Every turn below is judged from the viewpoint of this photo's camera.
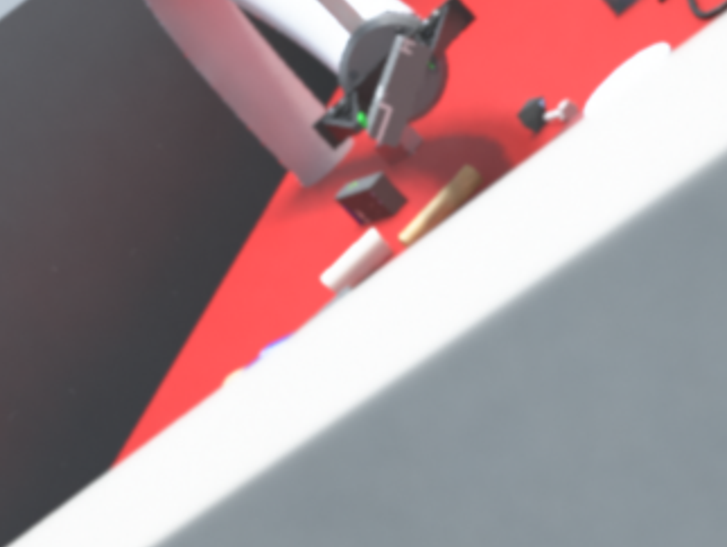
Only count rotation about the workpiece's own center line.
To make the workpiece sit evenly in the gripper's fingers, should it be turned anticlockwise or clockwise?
Clockwise
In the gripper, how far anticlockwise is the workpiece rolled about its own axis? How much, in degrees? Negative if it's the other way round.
27
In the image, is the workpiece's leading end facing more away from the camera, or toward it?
Toward
